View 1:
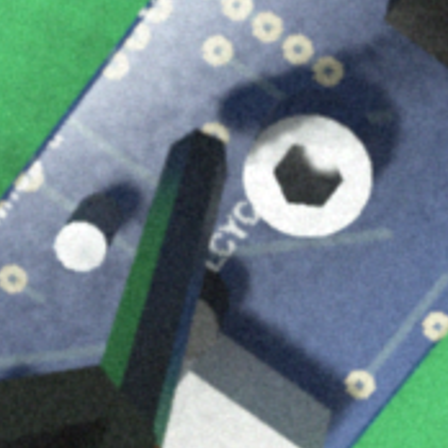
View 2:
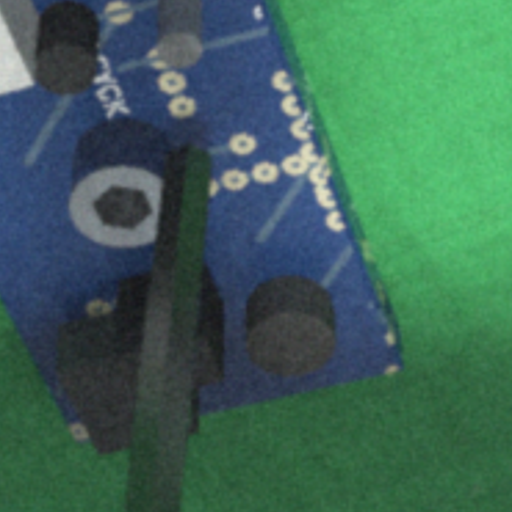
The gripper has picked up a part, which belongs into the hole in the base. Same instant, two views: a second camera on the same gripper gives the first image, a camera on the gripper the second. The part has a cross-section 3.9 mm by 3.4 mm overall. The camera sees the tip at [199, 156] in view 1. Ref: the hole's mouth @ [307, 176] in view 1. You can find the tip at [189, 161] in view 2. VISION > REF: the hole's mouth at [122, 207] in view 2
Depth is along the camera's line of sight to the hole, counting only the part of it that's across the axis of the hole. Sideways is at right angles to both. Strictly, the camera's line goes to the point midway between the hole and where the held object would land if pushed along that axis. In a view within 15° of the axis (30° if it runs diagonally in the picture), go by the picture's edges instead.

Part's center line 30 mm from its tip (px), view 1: [138, 378]
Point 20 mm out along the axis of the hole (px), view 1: [269, 299]
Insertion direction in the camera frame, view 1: [0.03, -0.20, 0.98]
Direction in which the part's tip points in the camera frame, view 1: [-0.02, -0.24, 0.97]
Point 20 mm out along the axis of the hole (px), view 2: [114, 404]
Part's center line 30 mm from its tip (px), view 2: [155, 477]
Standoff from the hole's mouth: 0.3 mm
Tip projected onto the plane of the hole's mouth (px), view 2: [189, 158]
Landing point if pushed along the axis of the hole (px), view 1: [200, 154]
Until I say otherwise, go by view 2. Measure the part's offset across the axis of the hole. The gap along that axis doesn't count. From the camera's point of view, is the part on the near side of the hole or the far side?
The near side.
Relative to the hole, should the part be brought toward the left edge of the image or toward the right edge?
It should be brought toward the left edge.
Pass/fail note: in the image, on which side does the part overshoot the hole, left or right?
Right
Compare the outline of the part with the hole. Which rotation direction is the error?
Clockwise
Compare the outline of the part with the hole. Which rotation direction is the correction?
Counterclockwise
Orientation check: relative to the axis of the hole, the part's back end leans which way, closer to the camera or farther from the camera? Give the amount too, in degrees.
Farther, 1°
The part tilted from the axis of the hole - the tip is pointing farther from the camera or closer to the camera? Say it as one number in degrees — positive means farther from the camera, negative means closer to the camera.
-1
